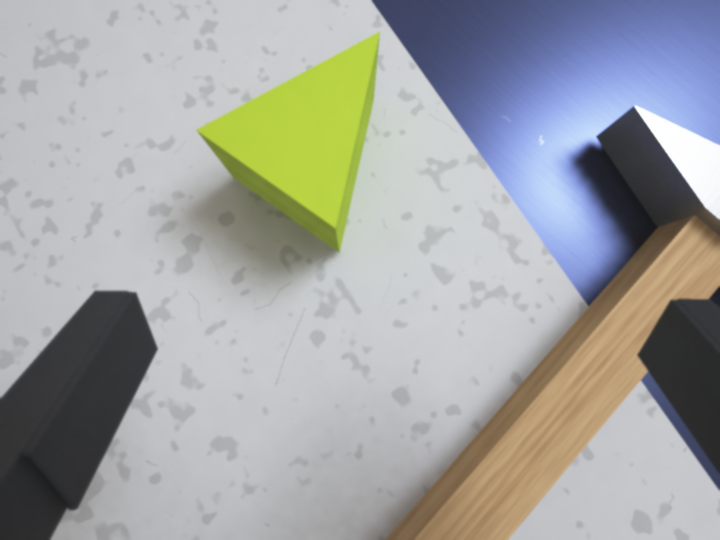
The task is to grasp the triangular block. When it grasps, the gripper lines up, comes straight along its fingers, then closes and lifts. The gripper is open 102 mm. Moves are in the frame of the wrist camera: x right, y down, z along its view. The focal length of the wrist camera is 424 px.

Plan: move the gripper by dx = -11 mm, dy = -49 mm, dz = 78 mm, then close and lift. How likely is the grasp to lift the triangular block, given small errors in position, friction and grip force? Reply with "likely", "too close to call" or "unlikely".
too close to call
